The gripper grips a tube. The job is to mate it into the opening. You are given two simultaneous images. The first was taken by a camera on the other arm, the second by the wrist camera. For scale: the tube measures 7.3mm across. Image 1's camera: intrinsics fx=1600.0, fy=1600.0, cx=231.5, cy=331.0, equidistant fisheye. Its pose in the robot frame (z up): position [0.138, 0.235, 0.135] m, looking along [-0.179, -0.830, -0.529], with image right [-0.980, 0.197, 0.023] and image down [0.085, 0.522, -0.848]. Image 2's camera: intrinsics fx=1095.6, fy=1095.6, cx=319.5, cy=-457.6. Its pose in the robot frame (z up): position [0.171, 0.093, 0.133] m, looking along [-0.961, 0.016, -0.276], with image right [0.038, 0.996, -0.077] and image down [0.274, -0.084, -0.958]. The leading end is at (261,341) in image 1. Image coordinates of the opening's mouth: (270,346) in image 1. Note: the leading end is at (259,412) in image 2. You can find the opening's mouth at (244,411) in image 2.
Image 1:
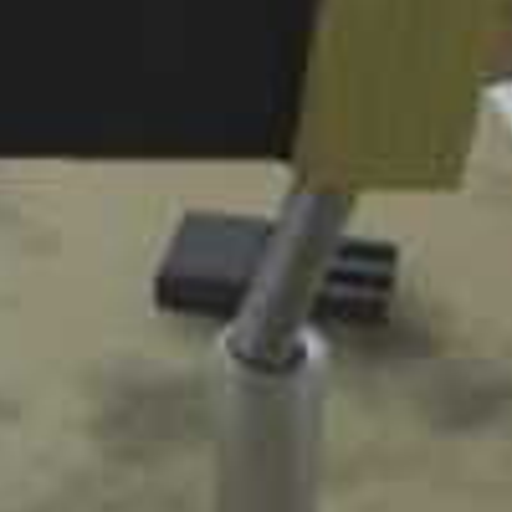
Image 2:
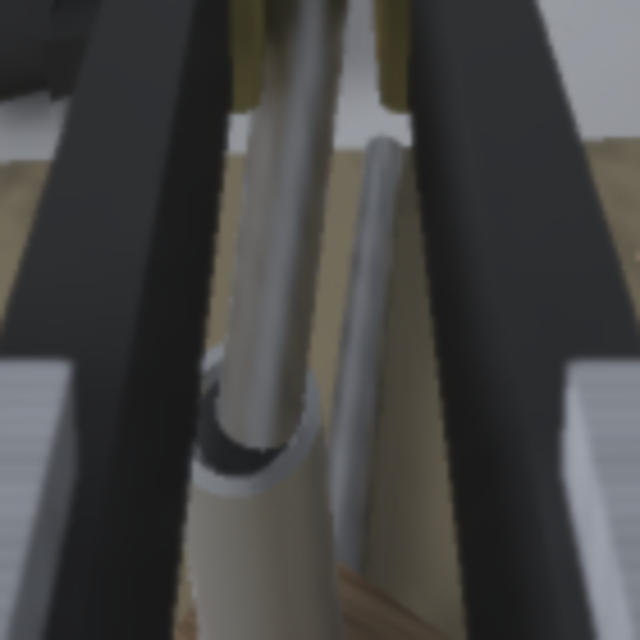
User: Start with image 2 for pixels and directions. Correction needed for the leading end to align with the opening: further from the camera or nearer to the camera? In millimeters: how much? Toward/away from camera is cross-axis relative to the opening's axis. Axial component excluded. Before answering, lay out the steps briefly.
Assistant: Image 2: leading end at (259,412), opening at (244,411)
Image 1: leading end at (261,341), opening at (270,346)
Let g be the gap along the axis, d the offset away from image 2's camera, and s the offset to the right in image 2
s ≈ 1.3 mm
In image 2 it looks -0.3 mm out along the axis: 0.59 g + 0.81 d - 0.01 s = -0.3
In image 1 it looks 0.5 mm out along the axis: 0.84 g + 0.2 d - 0.5 s = 0.5
Solving: g = 1.8 mm, d = -1.6 mm
Answer: Further, 1.6 mm
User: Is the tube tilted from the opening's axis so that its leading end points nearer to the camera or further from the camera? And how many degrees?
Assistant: Nearer, 12°
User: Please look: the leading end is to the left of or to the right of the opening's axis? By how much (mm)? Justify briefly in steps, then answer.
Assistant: Leading end at (259,412), opening at (244,411)
Gap along the axis ≈ 1.8 mm
Pushed straight in, it lands at (261,427)
Its miss has a component of 14.9 px to the right
Scale that way ≈ 11.78 px/mm
Offset = 14.9 / 11.78 = 1.3 mm
Answer: Right, 1.3 mm
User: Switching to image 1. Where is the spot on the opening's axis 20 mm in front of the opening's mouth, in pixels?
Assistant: (276,194)
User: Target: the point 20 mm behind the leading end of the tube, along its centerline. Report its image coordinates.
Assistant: (317,208)
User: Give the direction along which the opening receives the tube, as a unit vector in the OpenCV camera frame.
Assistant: [-0.02, 0.85, 0.53]
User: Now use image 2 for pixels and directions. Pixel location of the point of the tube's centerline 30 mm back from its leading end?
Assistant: (298,69)
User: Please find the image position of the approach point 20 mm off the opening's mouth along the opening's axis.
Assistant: (221,231)
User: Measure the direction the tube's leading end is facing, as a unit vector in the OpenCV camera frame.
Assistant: [-0.11, 0.99, 0.03]
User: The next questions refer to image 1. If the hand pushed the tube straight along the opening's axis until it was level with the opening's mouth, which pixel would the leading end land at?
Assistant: (261,354)
